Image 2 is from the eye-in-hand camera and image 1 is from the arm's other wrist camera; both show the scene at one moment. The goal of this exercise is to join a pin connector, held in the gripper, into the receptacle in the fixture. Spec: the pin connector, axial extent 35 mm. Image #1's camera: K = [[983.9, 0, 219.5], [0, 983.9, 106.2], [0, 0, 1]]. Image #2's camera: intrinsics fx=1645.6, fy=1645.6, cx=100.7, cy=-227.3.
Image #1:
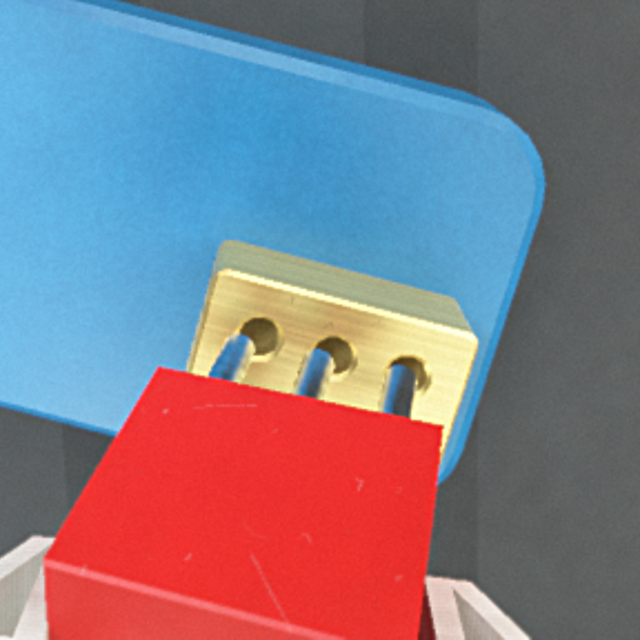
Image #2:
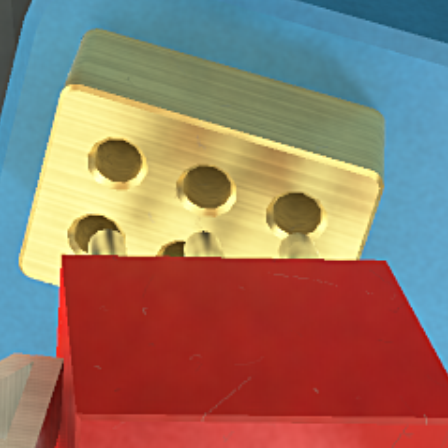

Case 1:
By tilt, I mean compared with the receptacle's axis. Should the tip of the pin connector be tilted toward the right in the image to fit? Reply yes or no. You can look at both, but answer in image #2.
yes
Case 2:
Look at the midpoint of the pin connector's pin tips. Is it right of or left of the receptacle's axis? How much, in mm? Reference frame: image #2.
Right, 1 mm
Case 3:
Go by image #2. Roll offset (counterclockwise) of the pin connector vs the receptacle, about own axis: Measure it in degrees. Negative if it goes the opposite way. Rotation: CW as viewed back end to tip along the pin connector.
10.9
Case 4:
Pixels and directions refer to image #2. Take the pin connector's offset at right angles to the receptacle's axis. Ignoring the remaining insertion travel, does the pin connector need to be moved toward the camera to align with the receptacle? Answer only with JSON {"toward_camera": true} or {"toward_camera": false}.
{"toward_camera": true}
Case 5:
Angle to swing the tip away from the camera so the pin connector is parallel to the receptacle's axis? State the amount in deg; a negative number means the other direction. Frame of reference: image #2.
-12.4
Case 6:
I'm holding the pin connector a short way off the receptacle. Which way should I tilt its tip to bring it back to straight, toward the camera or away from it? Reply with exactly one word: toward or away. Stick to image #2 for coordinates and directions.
toward
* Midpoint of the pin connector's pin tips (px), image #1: x=315, y=397
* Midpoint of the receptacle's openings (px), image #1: x=322, y=392
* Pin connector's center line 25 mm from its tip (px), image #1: x=251, y=592
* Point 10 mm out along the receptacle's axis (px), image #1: x=328, y=439
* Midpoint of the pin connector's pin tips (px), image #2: x=199, y=294
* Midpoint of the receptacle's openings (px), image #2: x=195, y=228
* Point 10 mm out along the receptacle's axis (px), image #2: x=180, y=298
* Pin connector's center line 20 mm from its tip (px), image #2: x=234, y=420
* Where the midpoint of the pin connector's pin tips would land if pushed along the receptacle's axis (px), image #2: x=207, y=252
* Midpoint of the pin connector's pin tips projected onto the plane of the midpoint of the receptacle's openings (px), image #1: x=313, y=371
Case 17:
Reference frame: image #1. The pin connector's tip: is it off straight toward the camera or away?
Toward, by 8.6°.
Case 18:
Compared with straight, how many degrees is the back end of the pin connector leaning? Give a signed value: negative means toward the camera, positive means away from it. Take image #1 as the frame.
+8.6°
